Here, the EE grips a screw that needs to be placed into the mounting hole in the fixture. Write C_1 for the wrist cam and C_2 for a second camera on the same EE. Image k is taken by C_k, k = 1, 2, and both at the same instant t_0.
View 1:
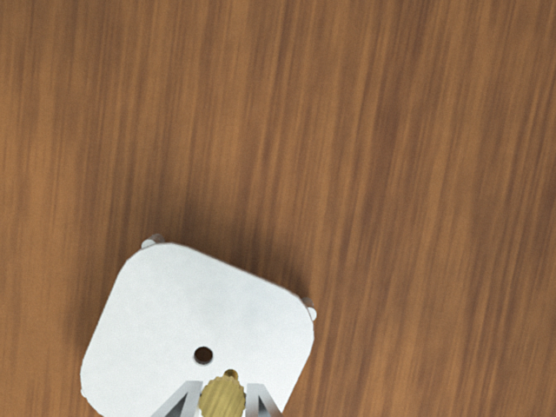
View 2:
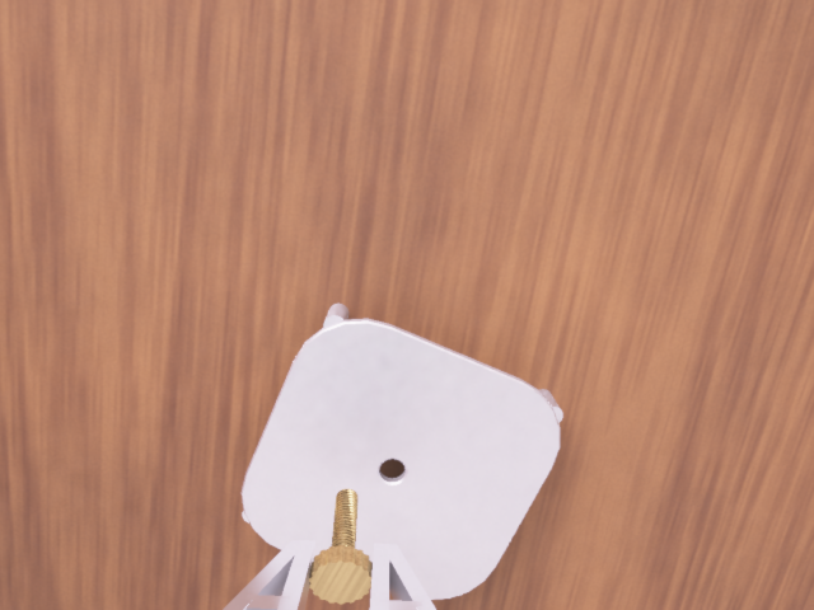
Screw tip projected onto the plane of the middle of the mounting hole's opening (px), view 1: [233, 358]
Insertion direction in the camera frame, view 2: [-0.04, -0.27, 0.96]
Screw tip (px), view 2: [347, 496]
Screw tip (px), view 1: [230, 376]
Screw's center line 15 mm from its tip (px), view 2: [343, 551]
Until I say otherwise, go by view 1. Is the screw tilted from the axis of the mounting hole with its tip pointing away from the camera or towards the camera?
Away
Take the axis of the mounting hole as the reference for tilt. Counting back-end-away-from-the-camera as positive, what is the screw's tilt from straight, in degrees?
-11 degrees
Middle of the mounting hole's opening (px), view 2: [392, 471]
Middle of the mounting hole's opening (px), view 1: [203, 356]
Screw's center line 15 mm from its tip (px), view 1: [225, 393]
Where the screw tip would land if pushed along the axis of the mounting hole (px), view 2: [350, 468]
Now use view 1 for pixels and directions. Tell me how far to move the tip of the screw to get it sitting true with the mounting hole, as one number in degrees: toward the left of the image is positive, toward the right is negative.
4°
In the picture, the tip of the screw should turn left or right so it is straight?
left
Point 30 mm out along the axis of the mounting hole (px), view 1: [186, 409]
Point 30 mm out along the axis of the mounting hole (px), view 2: [392, 554]
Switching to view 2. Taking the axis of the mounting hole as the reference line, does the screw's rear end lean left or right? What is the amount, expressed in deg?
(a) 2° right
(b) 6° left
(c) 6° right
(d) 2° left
a
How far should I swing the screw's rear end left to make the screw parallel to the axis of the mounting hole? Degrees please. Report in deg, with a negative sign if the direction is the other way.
2
